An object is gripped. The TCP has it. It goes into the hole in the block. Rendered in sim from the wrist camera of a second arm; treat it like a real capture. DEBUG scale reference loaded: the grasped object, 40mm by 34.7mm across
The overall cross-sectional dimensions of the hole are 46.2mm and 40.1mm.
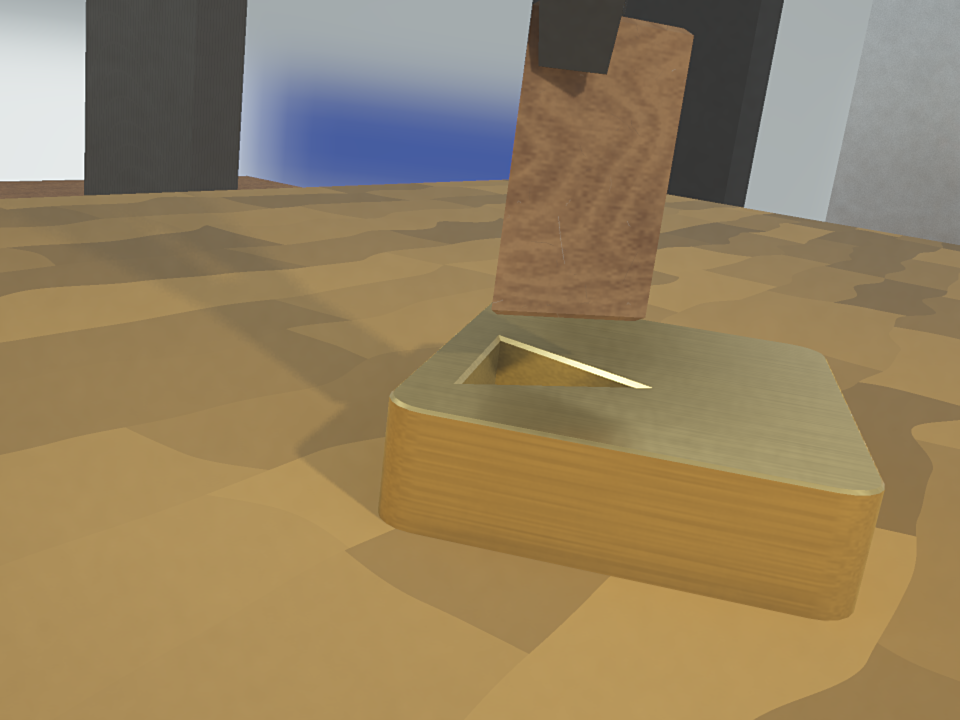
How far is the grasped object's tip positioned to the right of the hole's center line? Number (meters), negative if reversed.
0.0010
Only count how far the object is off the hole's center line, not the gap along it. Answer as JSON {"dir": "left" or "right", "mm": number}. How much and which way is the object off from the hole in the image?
{"dir": "right", "mm": 1.0}
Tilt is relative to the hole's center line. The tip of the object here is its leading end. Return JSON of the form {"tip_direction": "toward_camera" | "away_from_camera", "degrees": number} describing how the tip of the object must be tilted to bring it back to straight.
{"tip_direction": "away_from_camera", "degrees": 3}
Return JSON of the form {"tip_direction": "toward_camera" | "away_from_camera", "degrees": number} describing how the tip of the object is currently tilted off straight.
{"tip_direction": "toward_camera", "degrees": 3}
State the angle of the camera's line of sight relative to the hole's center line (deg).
74
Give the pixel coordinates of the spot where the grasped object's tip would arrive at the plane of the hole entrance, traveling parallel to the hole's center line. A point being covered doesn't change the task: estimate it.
(539, 367)
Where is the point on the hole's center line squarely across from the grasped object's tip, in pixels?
(543, 307)
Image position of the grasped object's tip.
(547, 308)
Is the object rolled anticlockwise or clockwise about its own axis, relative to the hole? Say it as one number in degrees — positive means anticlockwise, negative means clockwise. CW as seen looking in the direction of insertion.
5
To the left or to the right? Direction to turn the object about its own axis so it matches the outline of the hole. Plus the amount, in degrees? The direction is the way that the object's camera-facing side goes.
5° left
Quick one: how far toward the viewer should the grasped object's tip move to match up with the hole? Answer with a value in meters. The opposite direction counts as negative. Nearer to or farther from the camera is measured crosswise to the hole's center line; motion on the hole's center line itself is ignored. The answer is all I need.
-0.0001
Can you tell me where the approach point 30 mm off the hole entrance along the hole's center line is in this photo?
(552, 245)
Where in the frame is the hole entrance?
(535, 367)
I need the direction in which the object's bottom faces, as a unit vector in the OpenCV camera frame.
[-0.13, 0.96, 0.23]
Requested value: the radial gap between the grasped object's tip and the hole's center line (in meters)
0.0010
